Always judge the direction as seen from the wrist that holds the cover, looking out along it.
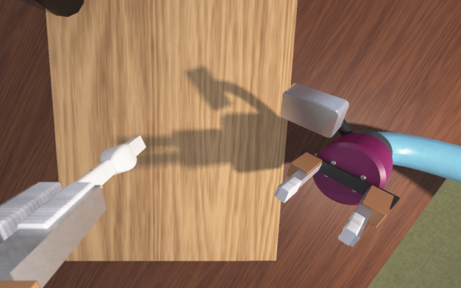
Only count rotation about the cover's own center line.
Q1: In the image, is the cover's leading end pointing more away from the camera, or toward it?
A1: Away
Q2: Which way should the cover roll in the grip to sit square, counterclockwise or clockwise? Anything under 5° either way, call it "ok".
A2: Clockwise
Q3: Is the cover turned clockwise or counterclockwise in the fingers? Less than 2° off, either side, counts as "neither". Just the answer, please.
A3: Counterclockwise
